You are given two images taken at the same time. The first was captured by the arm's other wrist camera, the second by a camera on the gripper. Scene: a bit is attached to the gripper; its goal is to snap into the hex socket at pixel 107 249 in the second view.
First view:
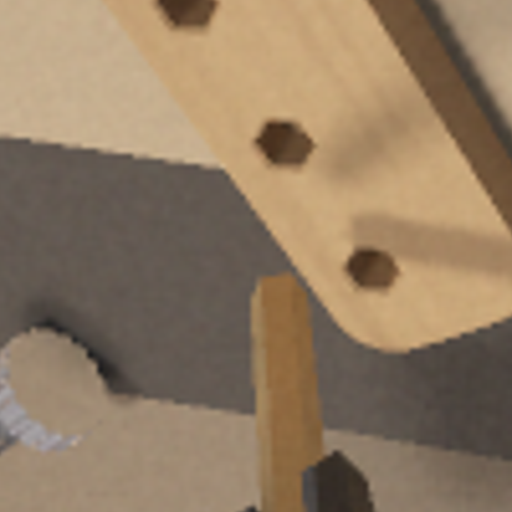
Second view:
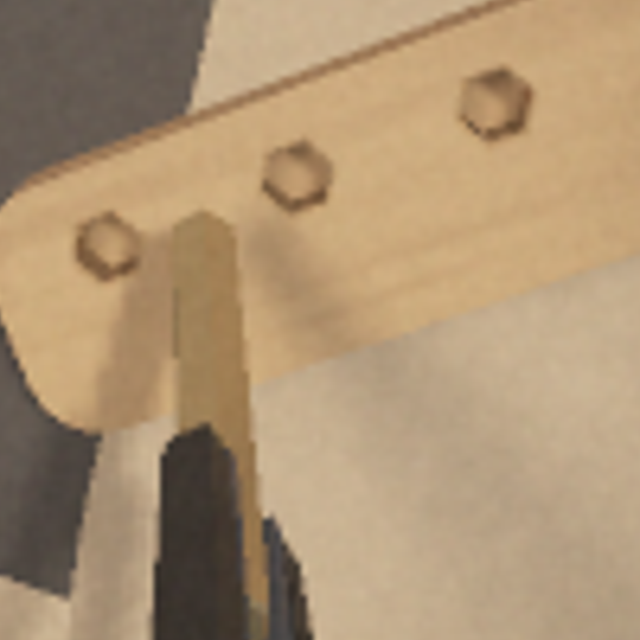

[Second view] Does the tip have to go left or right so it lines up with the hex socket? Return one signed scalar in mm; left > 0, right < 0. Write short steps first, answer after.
Tip at (202, 238), hex socket at (107, 249)
Gap along the axis ≈ 19.1 mm
Pushed straight in, it lands at (215, 199)
Its miss has a component of 107.4 px right
Scale that way ≈ 9.32 px/mm
Offset = 107.4 / 9.32 = 11.5 mm
So: 11.5
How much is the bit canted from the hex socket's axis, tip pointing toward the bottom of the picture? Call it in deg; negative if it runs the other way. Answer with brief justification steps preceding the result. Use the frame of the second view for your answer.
Tip at (202, 238)
20 mm back along its center line: (209, 354)
If it were straight, that would be at (185, 288)
The difference has a component of 68.4 px toward the bottom of the picture
At about 11.19 px/mm, that's 68.4 / 11.19 = 6.1 mm
Its tail end leans asin(6.1 / 20) = 18° that way, so its tip points toward the top of the picture
So: -18
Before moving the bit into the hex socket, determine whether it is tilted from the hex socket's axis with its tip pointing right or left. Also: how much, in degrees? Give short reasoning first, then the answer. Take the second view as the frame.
Tip at (202, 238)
20 mm back along its center line: (209, 354)
If it were straight, that would be at (185, 288)
The difference has a component of 24.4 px right
At about 11.55 px/mm, that's 24.4 / 11.55 = 2.1 mm
Its tail end leans asin(2.1 / 20) = 6° that way, so its tip points left
So: 6 degrees left
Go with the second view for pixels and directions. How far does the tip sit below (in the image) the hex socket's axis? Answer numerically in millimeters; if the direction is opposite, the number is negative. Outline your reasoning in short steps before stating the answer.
Tip at (202, 238), hex socket at (107, 249)
Gap along the axis ≈ 19.1 mm
Pushed straight in, it lands at (215, 199)
Its miss has a component of 52.8 px toward the top of the picture
Scale that way ≈ 9.22 px/mm
Offset = 52.8 / 9.22 = 5.7 mm
So: -5.7
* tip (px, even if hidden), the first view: (278, 295)
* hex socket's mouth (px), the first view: (372, 272)
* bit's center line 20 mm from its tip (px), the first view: (286, 388)
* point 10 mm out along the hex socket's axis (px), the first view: (356, 320)
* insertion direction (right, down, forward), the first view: [0.27, -0.71, 0.65]
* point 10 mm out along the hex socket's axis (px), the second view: (95, 271)
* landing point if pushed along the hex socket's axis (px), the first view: (314, 202)
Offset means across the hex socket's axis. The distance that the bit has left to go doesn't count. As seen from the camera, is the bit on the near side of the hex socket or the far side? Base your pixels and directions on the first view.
near
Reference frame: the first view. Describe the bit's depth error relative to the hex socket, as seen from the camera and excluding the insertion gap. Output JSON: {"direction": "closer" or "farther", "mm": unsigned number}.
{"direction": "closer", "mm": 7.9}
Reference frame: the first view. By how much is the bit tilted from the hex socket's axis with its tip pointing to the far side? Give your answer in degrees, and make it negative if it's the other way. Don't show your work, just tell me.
14
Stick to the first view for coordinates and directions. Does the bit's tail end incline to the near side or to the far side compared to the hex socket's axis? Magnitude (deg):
14 degrees to the near side
